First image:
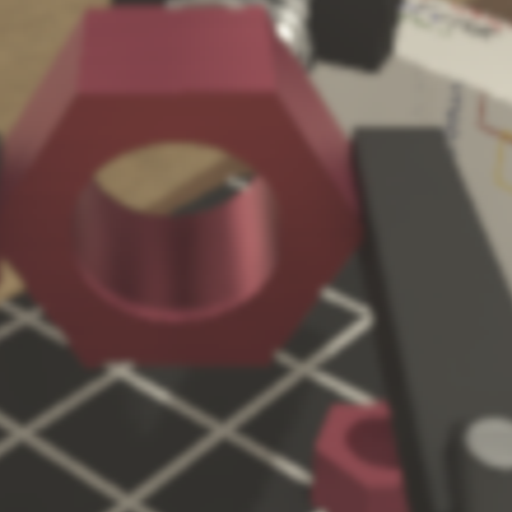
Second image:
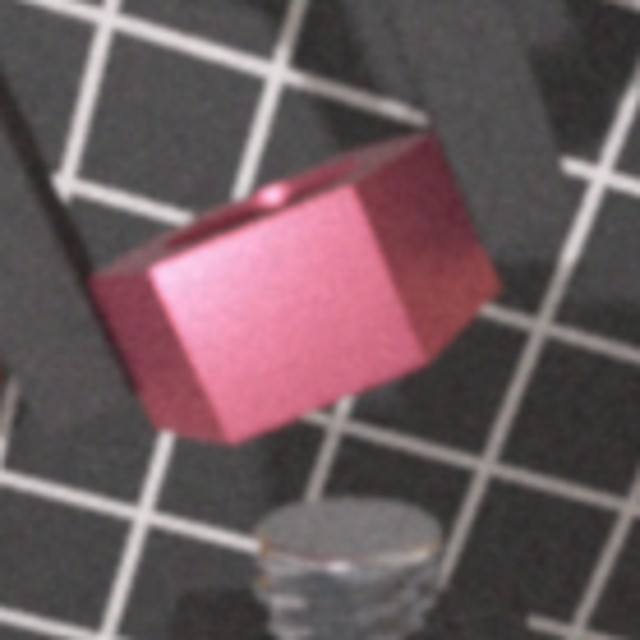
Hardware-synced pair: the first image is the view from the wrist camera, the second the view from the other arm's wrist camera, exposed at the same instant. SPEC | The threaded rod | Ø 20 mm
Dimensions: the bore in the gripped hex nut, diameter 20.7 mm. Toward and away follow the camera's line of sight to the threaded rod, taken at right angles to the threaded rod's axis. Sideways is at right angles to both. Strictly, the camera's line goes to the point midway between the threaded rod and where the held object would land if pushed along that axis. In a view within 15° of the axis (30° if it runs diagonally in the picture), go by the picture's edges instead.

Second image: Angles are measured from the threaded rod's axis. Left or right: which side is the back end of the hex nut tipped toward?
Left
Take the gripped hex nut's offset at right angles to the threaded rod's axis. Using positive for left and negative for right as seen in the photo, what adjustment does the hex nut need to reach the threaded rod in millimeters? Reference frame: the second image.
-2 mm
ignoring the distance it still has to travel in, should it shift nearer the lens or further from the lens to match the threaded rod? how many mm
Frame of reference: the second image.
further from the lens, 2 mm
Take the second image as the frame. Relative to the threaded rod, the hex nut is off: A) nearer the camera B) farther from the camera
A
